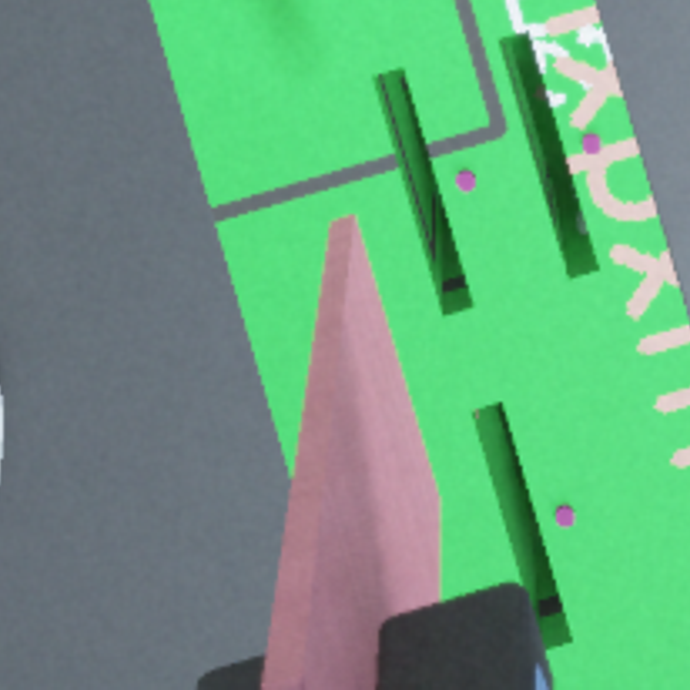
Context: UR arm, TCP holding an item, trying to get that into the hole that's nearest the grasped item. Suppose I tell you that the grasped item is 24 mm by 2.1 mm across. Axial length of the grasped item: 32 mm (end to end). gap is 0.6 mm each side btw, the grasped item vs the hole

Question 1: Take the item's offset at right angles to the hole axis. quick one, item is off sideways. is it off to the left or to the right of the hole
to the left
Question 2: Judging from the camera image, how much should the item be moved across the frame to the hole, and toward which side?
2.8 mm toward the right
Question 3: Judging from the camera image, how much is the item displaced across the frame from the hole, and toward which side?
2.8 mm toward the left
